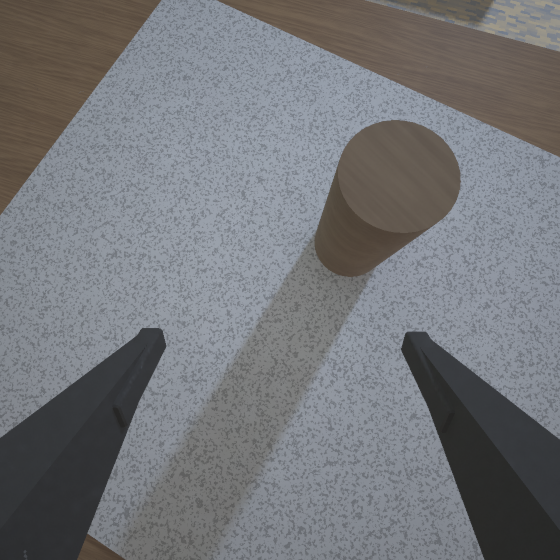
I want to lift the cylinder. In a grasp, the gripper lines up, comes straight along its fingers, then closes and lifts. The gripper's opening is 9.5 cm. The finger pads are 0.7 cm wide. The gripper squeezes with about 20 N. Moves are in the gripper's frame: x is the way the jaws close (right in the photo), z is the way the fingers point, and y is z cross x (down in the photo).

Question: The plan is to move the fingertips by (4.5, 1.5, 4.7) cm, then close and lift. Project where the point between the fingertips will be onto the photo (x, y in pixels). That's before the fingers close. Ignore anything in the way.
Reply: (364, 304)

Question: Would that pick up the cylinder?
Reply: No.

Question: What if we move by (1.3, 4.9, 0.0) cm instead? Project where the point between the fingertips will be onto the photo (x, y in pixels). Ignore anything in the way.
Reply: (308, 417)

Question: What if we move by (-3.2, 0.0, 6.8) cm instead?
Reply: (229, 262)
